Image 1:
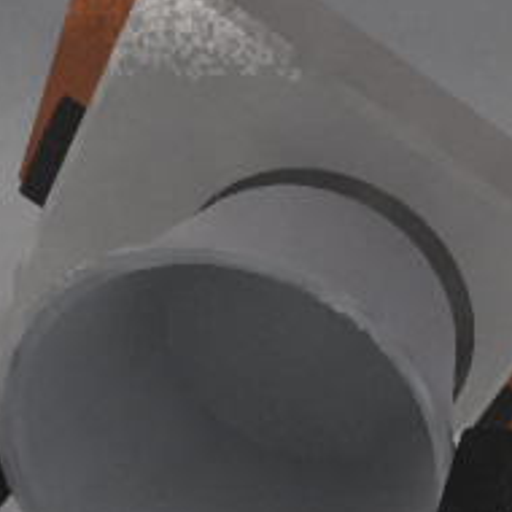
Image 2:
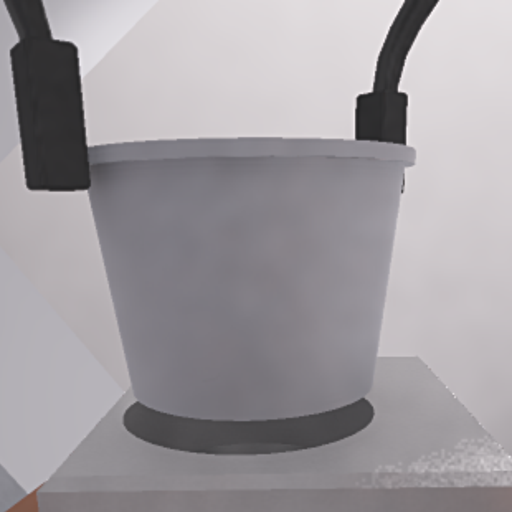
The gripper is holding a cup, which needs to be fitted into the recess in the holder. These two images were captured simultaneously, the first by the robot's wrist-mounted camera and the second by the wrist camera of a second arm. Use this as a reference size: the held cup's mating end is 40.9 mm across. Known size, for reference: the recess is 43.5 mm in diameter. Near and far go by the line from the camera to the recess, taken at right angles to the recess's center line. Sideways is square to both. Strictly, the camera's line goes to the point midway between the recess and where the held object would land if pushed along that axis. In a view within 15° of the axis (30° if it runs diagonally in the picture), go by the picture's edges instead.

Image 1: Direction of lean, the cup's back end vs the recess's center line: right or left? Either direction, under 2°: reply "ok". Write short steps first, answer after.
Leading end at (307,333)
30 mm back along its center line: (242,442)
If it were straight, that would be at (239,442)
The difference has a component of 2.5 px right
At about 8.89 px/mm, that's 2.5 / 8.89 = 0.3 mm
Its back end leans asin(0.3 / 30) = 1° that way, so its leading end points left
So: ok
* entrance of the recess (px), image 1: (320,322)
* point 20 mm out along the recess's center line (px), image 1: (281,388)
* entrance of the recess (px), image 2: (250,408)
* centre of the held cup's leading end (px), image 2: (254,382)
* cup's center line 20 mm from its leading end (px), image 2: (250,264)
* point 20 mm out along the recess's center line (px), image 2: (246,294)
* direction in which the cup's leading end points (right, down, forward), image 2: [0.01, 0.96, 0.29]
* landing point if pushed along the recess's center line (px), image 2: (255,409)
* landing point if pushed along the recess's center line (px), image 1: (316,318)
